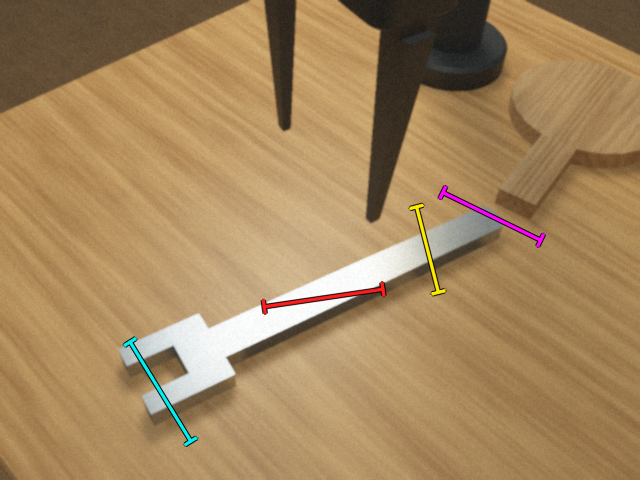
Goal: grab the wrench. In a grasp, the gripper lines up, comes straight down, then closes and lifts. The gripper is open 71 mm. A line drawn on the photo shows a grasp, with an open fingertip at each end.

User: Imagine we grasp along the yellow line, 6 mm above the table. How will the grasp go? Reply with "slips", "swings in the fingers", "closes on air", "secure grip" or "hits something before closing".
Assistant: swings in the fingers
